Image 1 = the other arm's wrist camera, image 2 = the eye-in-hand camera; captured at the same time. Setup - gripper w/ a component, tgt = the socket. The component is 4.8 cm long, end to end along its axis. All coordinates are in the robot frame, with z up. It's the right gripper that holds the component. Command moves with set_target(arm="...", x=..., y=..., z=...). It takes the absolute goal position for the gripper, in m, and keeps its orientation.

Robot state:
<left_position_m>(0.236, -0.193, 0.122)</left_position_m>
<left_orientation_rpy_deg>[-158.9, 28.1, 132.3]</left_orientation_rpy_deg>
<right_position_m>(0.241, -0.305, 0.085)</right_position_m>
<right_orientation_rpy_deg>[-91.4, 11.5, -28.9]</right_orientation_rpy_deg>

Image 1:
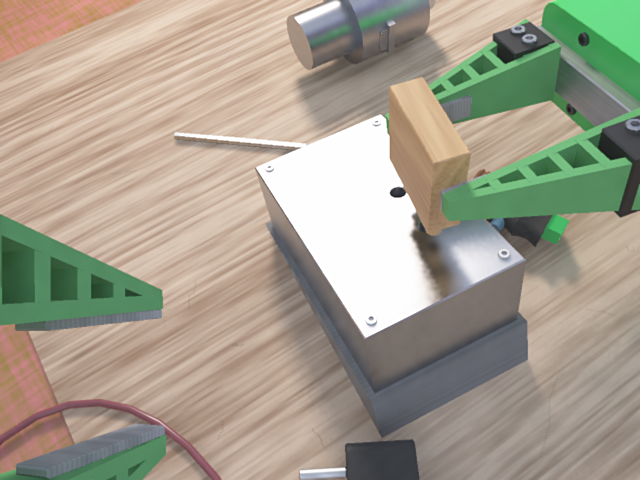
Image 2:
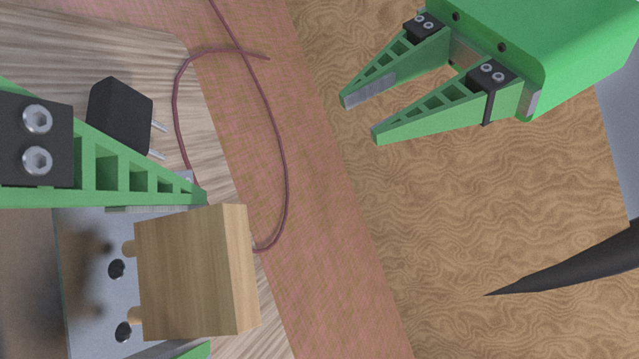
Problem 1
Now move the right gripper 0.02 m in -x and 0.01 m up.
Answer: set_target(arm="right", x=0.221, y=-0.305, z=0.095)
